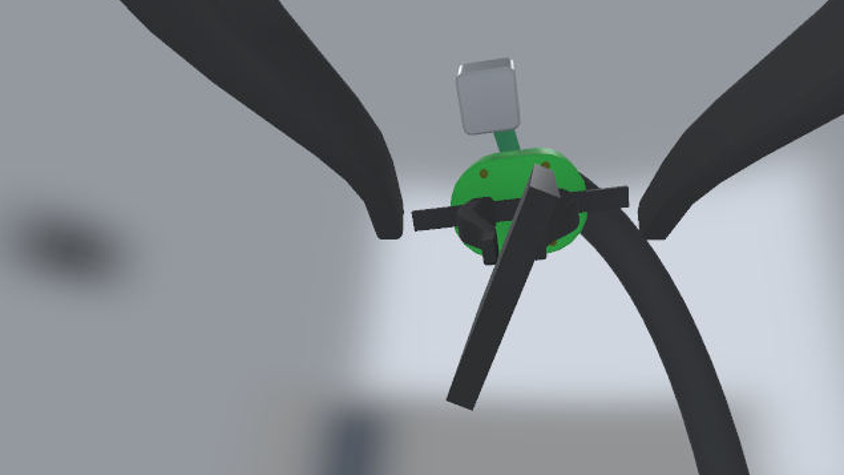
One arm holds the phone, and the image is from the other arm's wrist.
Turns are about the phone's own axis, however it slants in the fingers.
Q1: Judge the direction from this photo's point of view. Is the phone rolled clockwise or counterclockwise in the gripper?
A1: clockwise
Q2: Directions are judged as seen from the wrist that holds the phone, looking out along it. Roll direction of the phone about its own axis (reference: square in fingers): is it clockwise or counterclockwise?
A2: counterclockwise
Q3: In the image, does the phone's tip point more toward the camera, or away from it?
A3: toward
